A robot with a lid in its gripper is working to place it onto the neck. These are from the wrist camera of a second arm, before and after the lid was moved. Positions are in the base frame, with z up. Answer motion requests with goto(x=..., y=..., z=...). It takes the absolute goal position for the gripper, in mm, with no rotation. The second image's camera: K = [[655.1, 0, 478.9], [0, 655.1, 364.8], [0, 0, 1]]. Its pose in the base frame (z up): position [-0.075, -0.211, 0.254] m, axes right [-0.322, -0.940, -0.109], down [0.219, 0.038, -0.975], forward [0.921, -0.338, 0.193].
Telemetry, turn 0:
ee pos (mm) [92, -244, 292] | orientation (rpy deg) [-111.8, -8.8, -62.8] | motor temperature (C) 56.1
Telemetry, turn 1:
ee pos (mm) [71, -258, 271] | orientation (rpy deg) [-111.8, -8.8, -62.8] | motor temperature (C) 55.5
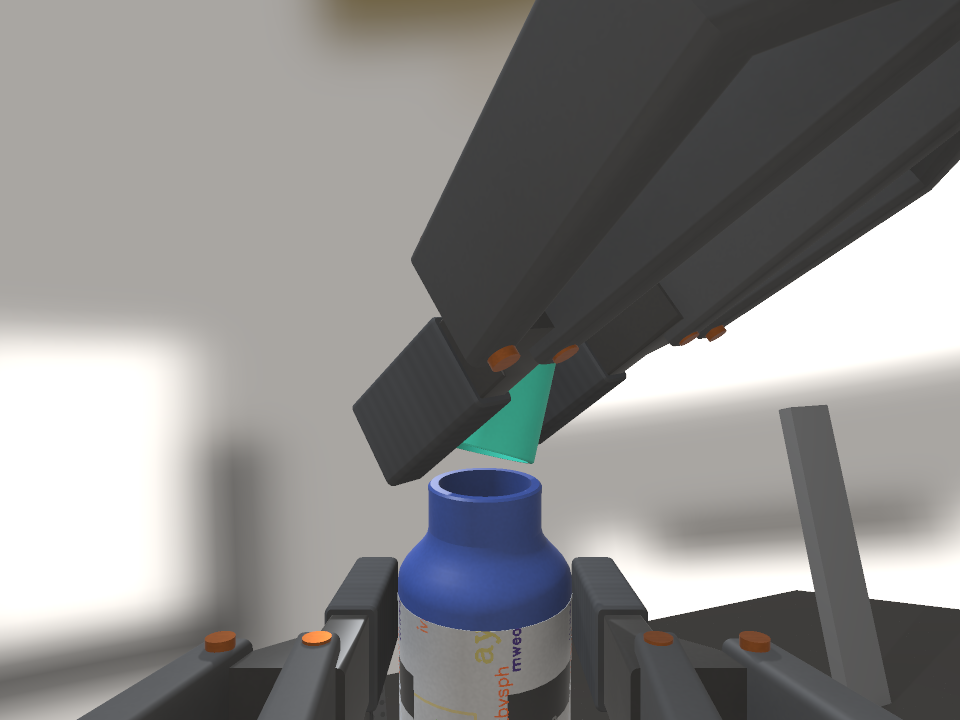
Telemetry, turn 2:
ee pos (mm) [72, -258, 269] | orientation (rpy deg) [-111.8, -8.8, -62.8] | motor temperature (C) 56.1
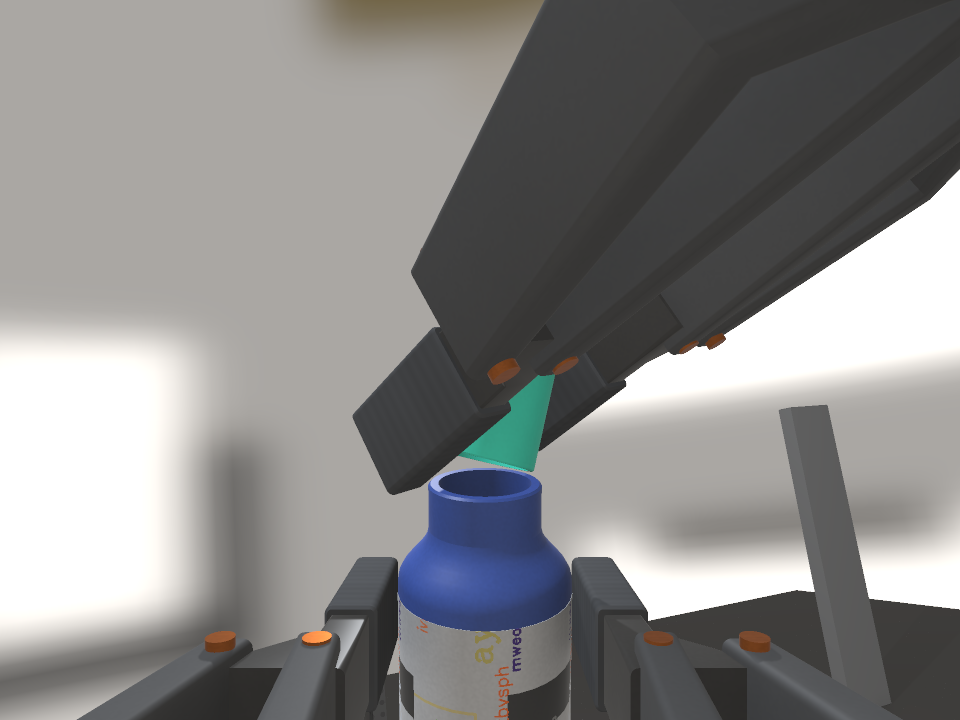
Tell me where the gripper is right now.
[72, -258, 269]
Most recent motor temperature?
56.1 C
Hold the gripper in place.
goto(x=72, y=-258, z=269)
